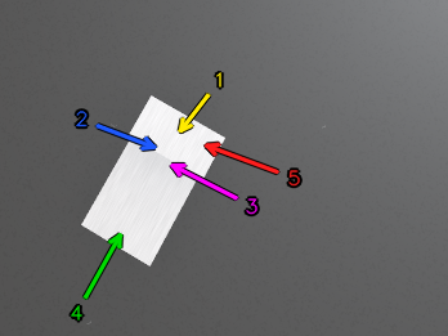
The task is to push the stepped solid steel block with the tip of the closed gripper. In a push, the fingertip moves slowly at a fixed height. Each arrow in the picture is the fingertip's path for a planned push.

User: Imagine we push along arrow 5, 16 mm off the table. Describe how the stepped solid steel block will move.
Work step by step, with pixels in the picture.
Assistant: The push goes from (277, 171) to (207, 145).
In the picture, it goes mostly left.
The center of mass is at (162, 161).
The push's line passes above the center of mass.
Pushing left, above the center of mass, turns it counterclockwise.
Answer: It slides, and turns counterclockwise by about 10° (seen from above).
